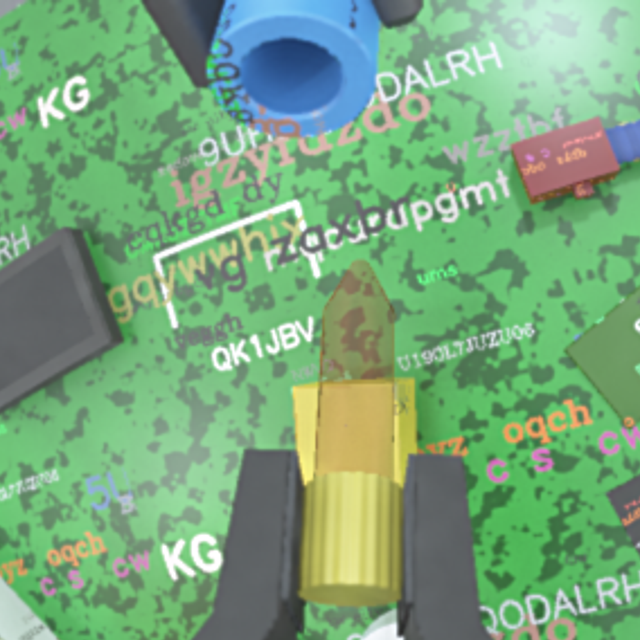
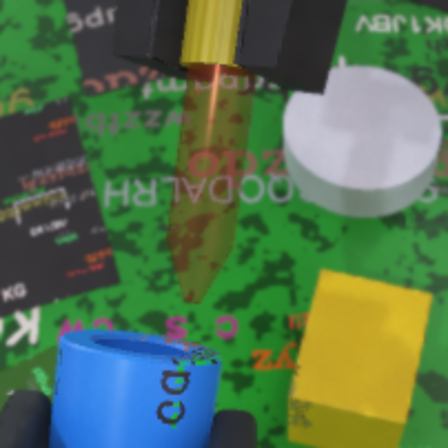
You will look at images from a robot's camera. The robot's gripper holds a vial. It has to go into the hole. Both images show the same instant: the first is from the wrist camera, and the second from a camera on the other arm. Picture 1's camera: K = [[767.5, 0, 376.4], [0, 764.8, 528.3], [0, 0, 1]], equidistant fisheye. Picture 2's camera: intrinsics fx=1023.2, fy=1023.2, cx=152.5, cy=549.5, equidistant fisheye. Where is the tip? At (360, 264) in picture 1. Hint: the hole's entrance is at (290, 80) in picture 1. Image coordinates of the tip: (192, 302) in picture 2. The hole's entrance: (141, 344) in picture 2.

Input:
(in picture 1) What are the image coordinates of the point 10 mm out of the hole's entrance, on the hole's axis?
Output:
(281, 134)
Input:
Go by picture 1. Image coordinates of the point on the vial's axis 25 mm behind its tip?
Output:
(355, 410)
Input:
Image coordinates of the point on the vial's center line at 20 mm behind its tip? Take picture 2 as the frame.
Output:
(208, 174)
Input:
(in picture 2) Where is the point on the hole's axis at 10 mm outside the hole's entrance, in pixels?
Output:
(152, 264)
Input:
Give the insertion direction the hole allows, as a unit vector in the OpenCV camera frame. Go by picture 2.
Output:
[-0.13, 0.93, 0.35]
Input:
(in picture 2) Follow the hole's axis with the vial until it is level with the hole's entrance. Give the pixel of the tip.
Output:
(189, 317)
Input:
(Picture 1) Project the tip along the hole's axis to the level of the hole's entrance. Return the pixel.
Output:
(361, 252)
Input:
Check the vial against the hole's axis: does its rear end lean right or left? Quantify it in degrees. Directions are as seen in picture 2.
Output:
1° left
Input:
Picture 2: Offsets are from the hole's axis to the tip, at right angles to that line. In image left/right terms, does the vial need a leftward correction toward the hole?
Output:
Yes
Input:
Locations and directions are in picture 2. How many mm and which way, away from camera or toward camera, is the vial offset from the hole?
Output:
33.9 mm away from the camera.
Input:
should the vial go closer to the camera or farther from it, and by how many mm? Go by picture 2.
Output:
closer to the camera, 33.9 mm
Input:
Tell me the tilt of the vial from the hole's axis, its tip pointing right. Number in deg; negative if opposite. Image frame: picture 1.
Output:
-1
